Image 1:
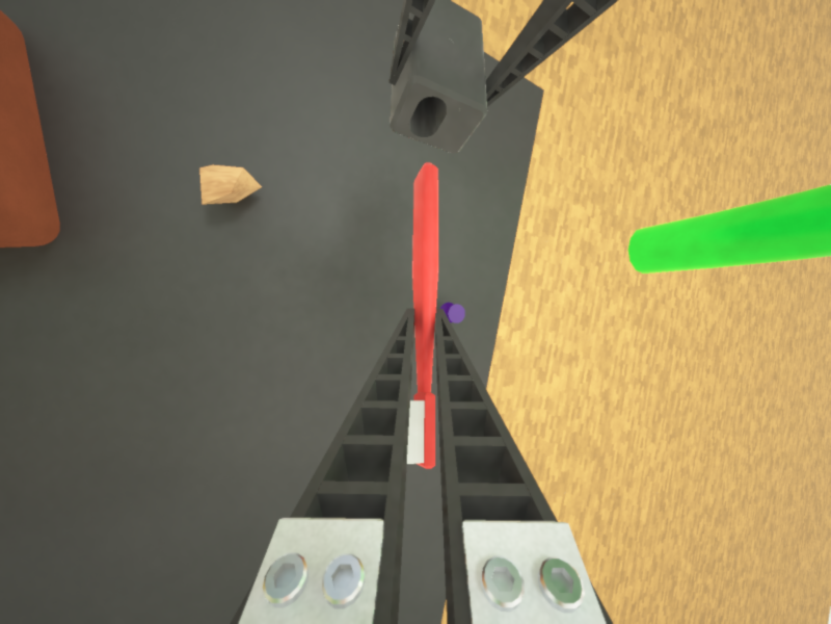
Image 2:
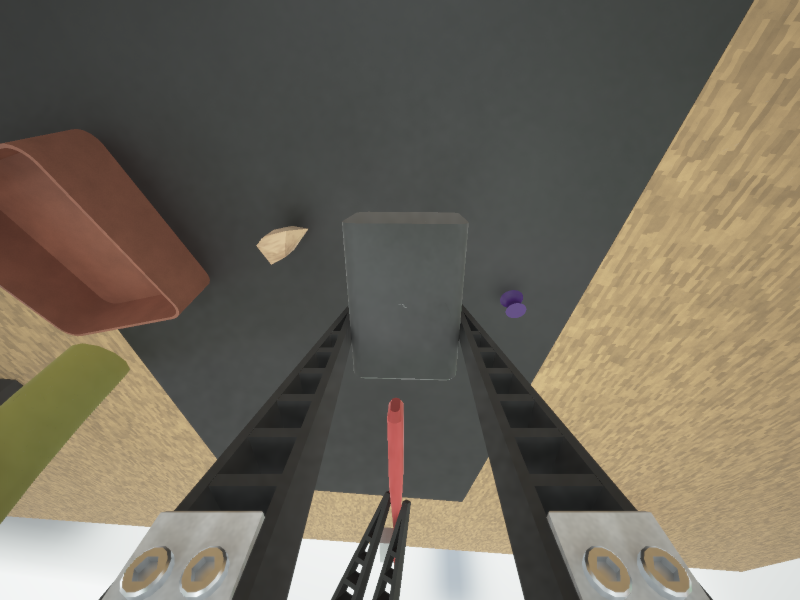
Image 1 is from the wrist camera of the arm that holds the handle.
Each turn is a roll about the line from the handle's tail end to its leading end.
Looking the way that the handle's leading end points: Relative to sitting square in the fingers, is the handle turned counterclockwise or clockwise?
clockwise
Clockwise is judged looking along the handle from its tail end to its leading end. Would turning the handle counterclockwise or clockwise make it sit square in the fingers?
counterclockwise
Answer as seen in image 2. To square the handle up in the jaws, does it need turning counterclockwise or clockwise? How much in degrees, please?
clockwise, 25°
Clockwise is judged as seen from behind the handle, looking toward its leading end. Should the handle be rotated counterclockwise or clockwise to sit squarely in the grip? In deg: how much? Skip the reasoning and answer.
counterclockwise, 25°
